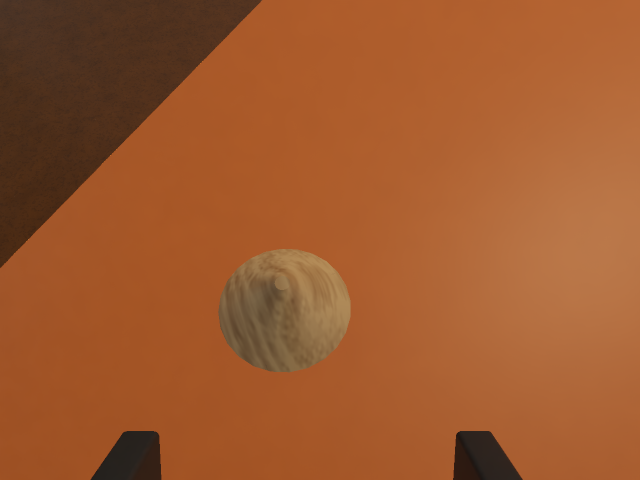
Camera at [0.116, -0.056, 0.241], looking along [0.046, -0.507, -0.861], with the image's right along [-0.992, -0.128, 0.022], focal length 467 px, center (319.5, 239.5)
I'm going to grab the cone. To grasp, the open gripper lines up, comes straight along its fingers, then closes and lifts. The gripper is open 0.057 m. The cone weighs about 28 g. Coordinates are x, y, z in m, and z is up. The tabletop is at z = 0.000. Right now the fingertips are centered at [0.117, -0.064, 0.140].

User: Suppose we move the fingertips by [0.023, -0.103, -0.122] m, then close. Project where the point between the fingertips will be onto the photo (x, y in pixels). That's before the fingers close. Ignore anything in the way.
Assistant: [293, 269]

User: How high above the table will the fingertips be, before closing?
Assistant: 0.018 m

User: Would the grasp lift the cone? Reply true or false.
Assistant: false
